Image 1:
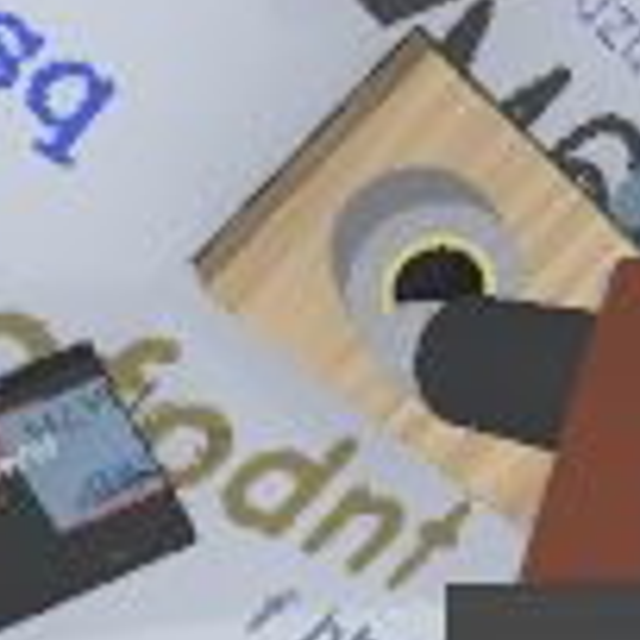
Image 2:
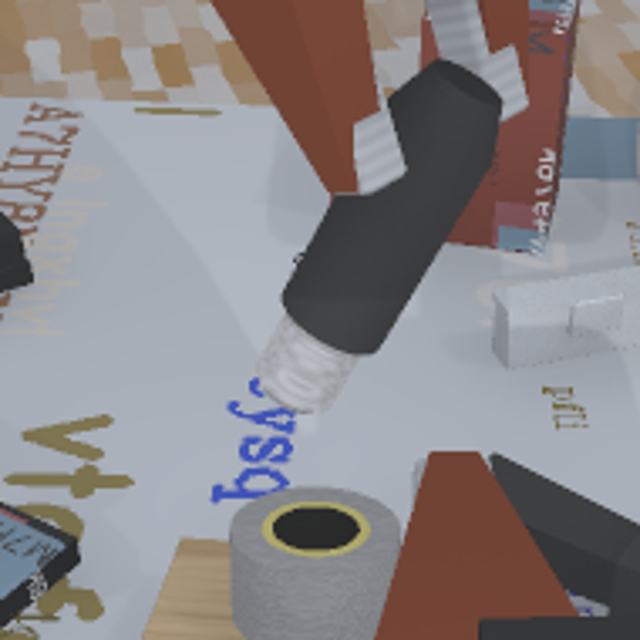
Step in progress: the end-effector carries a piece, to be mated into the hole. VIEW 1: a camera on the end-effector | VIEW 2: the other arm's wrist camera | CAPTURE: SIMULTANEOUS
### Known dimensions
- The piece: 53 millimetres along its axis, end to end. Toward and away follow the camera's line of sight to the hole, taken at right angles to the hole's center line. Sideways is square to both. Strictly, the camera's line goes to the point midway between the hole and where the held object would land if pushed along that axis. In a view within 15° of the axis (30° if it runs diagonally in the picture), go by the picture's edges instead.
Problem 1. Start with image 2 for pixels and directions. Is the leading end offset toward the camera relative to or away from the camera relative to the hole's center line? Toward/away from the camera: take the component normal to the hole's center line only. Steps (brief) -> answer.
Image 2: leading end at [288, 394], hole at [316, 528]
Image 1: leading end at [409, 347], hole at [439, 290]
Let g be the gap along the axis, d the offset away from image 2's camera, and s the offset to the right in image 2
s ≈ -4.2 mm
In image 2 it looks 19.8 mm out along the axis: 0.86 g + 0.51 d + 0.01 s = 19.8
In image 1 it looks 4.6 mm out along the axis: 0.46 g - 0.8 d - 0.39 s = 4.6
Solving: g = 18.8 mm, d = 7.1 mm
Final answer: Away

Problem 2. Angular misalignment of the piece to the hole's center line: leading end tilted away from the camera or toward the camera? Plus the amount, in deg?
Away, 7°

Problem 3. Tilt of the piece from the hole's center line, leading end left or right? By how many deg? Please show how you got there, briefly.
Leading end at [288, 394]
50 mm back along its center line: [458, 99]
If it were straight, that would be at [288, 41]
The difference has a component of 169.9 px right
At about 7.75 px/mm, that's 169.9 / 7.75 = 21.9 mm
Its back end leans asin(21.9 / 50) = 26° that way, so its leading end points left
Final answer: Left, 26°
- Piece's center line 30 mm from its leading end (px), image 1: [553, 377]
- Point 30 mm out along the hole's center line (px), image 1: [494, 389]
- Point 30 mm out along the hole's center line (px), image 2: [318, 344]
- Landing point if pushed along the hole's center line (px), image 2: [288, 504]
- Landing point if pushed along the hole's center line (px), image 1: [381, 287]
